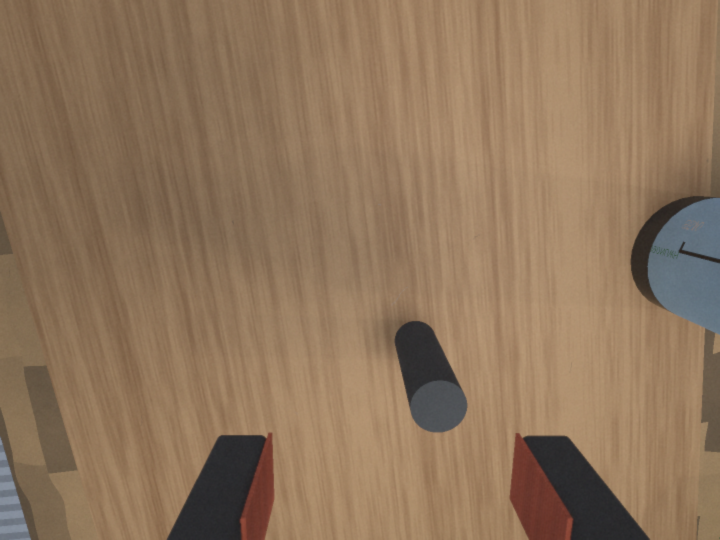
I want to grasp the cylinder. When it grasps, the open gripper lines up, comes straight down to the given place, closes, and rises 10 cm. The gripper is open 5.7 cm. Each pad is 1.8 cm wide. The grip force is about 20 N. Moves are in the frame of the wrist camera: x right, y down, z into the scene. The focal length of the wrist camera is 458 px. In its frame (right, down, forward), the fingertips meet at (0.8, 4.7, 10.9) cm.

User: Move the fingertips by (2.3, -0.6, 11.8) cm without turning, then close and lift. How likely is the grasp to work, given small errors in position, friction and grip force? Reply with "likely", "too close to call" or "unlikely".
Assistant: likely

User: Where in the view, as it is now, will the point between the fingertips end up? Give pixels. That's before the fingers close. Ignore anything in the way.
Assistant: (422, 351)

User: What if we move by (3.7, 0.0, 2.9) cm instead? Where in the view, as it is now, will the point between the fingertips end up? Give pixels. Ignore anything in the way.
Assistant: (507, 424)

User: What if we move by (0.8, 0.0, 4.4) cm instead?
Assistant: (408, 410)

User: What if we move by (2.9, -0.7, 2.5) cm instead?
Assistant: (486, 406)

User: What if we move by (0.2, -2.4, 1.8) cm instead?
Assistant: (396, 349)
